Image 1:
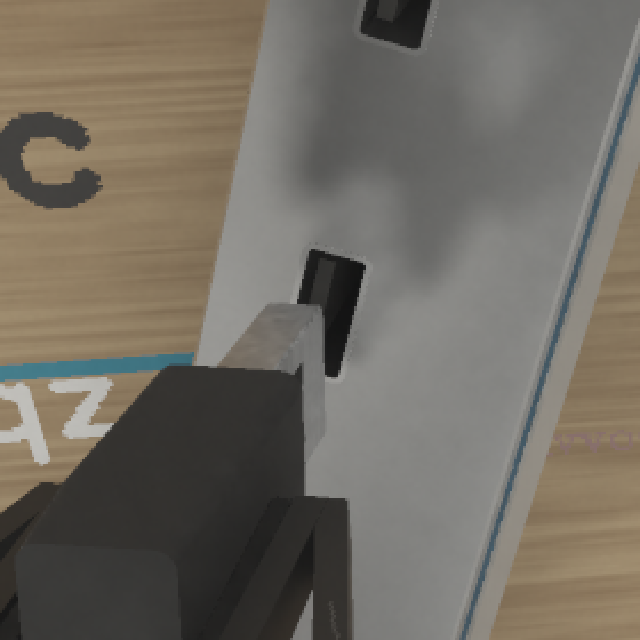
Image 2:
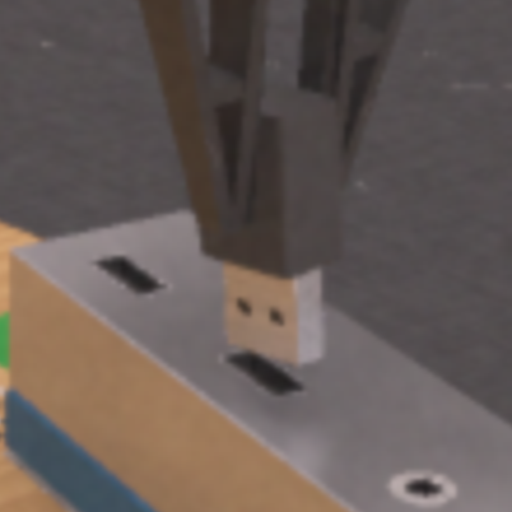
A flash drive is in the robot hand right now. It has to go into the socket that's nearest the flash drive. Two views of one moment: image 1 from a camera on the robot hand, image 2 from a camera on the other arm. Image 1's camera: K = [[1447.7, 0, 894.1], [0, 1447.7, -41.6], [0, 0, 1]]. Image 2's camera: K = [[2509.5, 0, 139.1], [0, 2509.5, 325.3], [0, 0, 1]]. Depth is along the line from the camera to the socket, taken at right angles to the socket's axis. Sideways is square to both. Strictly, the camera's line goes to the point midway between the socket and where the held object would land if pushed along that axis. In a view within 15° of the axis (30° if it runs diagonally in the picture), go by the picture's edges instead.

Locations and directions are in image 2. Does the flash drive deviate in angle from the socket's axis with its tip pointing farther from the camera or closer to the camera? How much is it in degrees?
4° closer
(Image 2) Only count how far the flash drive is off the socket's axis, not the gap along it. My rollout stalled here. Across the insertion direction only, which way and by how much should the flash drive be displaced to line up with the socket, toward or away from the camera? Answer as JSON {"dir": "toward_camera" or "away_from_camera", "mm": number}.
{"dir": "away_from_camera", "mm": 2.2}
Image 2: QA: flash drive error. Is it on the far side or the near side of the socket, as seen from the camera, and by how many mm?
Near side, 2.2 mm
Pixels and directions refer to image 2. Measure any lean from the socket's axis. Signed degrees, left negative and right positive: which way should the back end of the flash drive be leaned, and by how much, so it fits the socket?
+4°
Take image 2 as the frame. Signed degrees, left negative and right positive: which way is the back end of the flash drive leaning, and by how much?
-4°
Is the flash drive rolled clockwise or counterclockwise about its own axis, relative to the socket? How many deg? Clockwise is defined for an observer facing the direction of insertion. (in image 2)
14° counterclockwise
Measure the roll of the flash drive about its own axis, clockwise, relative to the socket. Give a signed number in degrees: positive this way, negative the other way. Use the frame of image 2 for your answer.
-14
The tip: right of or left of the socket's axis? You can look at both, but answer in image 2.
right
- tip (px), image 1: (297, 367)
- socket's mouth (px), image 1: (324, 314)
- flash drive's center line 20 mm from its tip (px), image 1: (187, 523)
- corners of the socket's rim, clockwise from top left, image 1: (309, 247), (366, 263), (338, 379), (282, 364)
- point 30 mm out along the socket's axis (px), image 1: (161, 585)
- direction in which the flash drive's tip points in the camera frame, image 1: [-0.02, -0.27, 0.96]
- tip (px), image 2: (275, 350)
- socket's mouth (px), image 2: (264, 372)
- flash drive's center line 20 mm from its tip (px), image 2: (269, 192)
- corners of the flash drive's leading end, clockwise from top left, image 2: (226, 344), (251, 333), (324, 356), (299, 368)
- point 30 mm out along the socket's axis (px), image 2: (273, 142)
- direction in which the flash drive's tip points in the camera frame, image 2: [0.06, 0.93, 0.37]
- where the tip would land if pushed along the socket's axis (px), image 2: (273, 381)
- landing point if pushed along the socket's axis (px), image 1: (315, 337)
